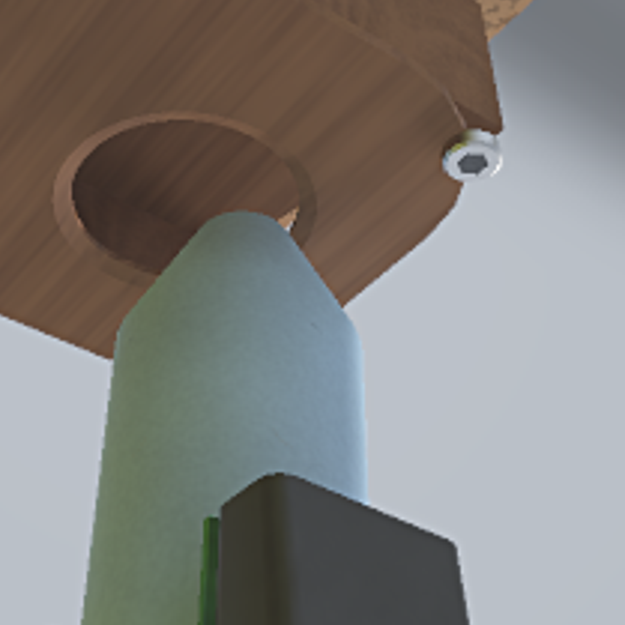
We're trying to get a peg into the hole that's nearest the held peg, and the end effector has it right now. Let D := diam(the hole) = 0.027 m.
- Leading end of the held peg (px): (243, 243)
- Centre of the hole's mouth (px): (184, 209)
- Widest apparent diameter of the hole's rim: 229 px
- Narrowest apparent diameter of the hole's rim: 157 px
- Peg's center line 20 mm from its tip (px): (237, 384)
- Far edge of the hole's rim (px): (184, 283)
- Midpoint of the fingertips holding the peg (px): (213, 610)
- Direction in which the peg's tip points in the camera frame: [0.05, -0.73, 0.68]
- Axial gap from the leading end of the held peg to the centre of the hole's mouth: 3.5 mm
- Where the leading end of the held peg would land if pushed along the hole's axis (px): (243, 222)

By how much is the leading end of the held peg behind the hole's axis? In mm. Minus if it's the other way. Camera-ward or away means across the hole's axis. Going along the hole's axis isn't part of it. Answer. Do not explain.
+1.8

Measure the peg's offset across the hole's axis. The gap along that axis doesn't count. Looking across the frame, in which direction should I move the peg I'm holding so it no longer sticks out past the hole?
To the left.

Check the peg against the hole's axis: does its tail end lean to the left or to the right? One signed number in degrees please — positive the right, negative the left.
-1
